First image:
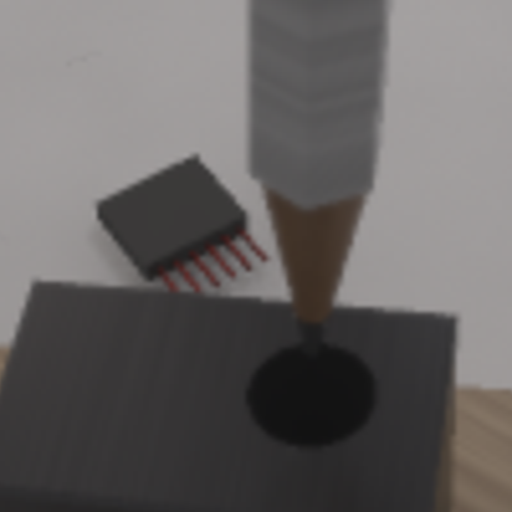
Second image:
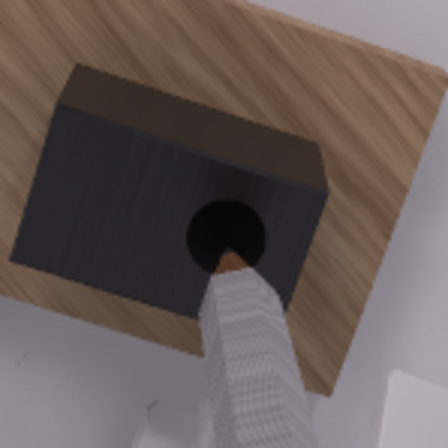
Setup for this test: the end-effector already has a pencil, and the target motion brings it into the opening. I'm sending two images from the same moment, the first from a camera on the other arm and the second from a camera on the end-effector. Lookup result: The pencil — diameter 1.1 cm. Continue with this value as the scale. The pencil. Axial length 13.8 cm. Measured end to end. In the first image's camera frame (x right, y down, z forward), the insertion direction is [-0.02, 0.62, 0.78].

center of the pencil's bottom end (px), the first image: (311, 351)
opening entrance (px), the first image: (311, 394)
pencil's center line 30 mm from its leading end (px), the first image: (317, 103)
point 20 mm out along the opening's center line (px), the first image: (299, 247)
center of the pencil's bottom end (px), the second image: (228, 251)
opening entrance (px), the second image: (226, 238)
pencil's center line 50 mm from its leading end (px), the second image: (252, 374)
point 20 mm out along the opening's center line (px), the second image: (226, 277)
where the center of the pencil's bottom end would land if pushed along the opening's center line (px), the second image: (228, 239)
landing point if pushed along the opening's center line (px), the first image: (315, 395)
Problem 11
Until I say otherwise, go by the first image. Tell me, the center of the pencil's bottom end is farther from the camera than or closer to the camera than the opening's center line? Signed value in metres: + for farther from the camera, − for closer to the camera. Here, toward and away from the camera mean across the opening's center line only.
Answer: -0.0001
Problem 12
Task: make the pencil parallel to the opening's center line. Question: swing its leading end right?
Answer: yes
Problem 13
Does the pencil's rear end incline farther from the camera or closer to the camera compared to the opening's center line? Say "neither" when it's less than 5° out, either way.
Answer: neither
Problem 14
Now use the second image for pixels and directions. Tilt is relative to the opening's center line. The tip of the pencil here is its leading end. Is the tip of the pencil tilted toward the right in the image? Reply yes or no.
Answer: no
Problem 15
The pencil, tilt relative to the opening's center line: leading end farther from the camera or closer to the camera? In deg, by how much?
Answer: closer, 1°
